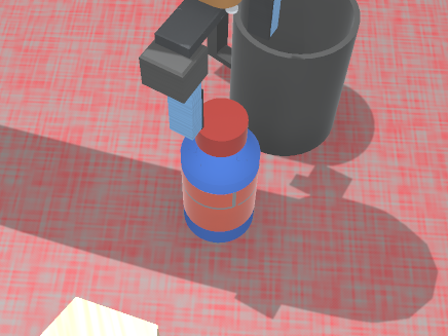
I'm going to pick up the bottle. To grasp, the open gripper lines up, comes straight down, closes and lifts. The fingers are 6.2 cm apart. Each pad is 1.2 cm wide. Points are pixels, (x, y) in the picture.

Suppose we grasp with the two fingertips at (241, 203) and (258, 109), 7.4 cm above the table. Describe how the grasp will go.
It slips out of the fingers as they lift.
